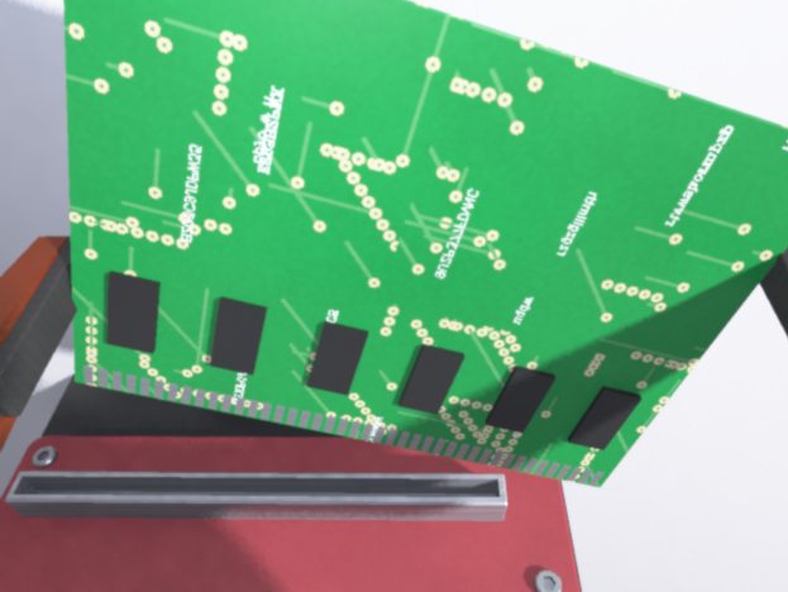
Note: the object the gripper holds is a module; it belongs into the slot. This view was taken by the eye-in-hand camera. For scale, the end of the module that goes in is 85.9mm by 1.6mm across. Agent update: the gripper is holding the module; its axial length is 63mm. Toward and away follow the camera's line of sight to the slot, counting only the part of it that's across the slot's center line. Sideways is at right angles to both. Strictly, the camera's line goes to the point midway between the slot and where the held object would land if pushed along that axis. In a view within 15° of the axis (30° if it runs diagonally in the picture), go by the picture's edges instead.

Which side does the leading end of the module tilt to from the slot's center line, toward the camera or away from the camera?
Toward
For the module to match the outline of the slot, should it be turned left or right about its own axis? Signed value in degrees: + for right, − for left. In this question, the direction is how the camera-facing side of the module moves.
0
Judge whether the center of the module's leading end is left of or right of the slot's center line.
Right
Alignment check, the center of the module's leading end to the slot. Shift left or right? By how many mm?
Left, 18.5 mm
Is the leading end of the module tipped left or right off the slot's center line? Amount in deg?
Left, 21 degrees
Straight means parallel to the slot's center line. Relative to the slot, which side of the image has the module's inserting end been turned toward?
Left
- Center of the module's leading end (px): (357,435)
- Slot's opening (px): (255,486)
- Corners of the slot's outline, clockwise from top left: (23,476), (496,478), (498,497), (14,494)
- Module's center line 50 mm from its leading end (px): (464,148)
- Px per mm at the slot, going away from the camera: 5.0
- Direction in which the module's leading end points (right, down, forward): [-0.29, 0.79, 0.54]
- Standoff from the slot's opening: 16.1 mm
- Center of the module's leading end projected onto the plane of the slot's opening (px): (364,482)
